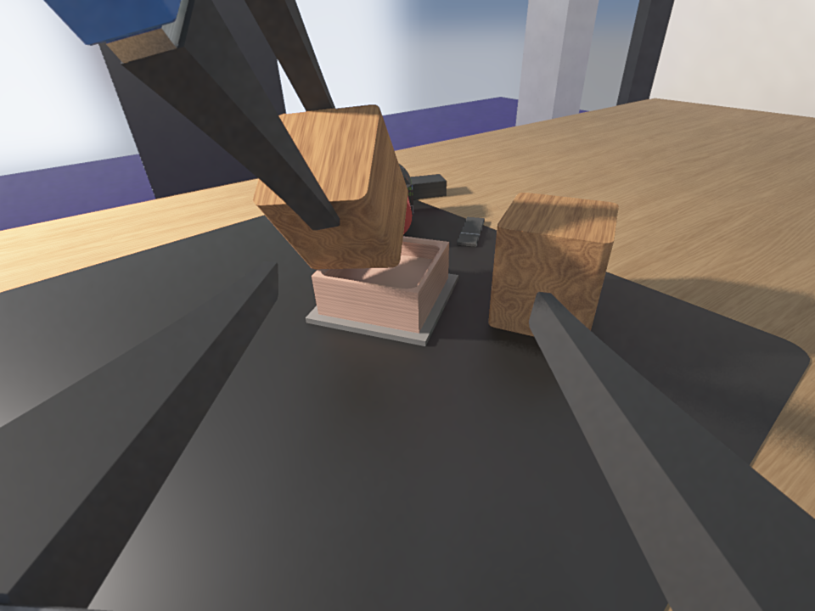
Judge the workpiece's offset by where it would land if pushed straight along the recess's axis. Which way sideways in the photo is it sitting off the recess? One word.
left
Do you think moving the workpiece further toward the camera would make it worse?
No
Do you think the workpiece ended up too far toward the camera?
No
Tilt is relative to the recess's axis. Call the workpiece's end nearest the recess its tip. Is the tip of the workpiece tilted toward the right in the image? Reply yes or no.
yes
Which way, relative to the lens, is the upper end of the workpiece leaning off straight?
Toward the lens
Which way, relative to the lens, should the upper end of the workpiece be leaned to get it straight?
Away from the lens
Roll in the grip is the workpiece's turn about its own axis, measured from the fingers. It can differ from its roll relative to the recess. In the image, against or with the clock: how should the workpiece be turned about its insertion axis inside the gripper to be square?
against the clock
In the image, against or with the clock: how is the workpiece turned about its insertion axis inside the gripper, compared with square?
with the clock
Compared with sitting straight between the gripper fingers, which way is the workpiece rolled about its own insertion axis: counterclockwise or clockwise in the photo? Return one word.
clockwise
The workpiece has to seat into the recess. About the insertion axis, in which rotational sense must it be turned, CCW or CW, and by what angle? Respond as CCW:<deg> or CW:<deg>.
CW:9.8
